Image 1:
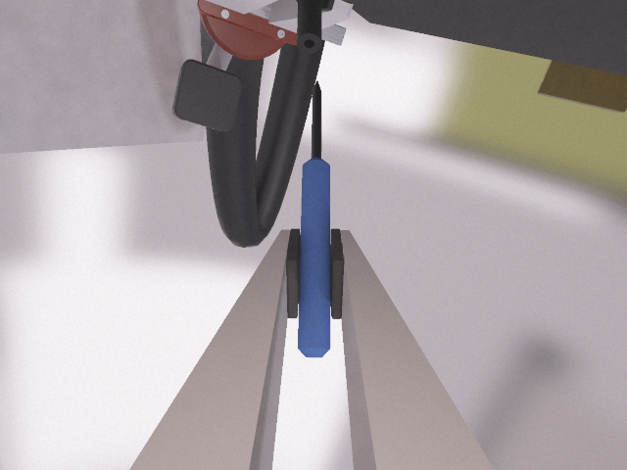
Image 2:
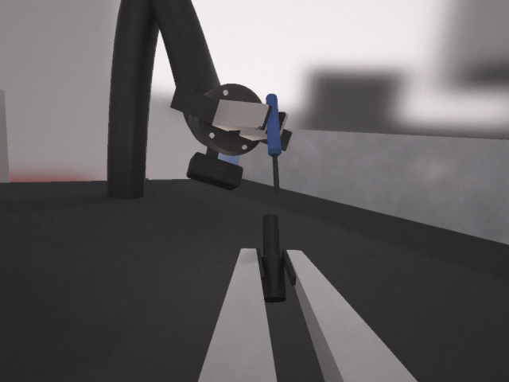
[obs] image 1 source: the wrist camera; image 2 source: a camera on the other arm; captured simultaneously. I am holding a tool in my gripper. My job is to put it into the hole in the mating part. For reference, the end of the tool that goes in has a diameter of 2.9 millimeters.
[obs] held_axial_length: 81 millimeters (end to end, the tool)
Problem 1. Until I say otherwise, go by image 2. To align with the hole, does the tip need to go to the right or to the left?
left
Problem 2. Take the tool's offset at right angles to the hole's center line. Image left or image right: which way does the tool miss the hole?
Image right
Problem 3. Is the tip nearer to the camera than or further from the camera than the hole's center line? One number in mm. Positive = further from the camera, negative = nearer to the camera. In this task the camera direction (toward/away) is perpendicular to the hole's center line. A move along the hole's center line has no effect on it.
-1.1
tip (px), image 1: x=317, y=80
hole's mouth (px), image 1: x=309, y=43
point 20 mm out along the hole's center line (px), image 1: x=308, y=96
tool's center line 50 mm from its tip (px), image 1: x=315, y=233
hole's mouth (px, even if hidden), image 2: x=270, y=217
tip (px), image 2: x=277, y=196
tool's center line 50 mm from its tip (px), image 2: x=273, y=128
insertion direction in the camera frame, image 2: [0.00, 0.84, -0.54]
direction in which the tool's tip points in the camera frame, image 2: [0.00, 0.84, -0.55]
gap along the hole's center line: 11.5 mm
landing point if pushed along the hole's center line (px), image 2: x=278, y=216
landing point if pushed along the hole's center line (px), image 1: x=317, y=51
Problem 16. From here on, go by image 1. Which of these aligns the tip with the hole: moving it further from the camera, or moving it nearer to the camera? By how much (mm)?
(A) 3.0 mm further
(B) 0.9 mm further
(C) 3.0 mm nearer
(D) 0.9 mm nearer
C
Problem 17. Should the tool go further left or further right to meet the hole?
left
